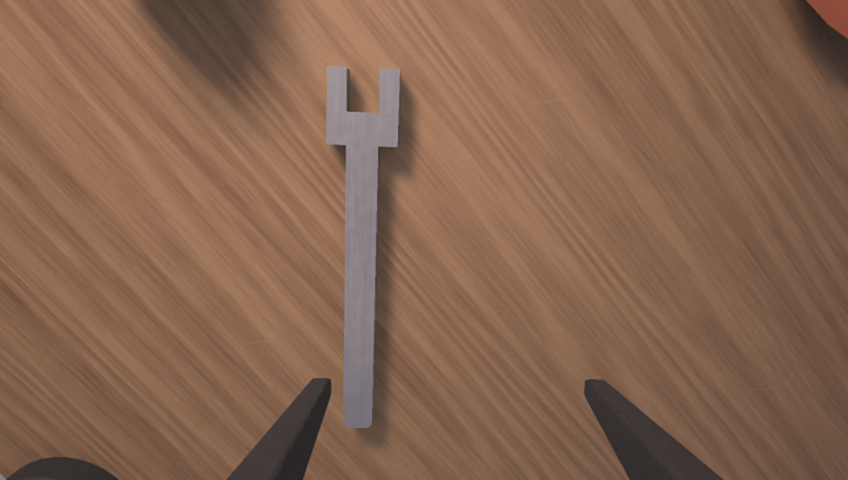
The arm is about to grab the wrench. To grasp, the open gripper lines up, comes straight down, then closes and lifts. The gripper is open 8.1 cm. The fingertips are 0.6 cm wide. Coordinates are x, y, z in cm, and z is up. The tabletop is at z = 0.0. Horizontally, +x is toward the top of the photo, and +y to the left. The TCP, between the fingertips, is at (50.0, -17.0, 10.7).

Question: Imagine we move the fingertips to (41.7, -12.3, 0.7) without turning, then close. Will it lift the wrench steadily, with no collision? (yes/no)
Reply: no

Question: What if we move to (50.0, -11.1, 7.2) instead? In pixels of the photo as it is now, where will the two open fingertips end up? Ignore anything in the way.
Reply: (201, 341) and (405, 342)

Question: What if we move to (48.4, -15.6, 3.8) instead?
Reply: (333, 343) and (502, 344)
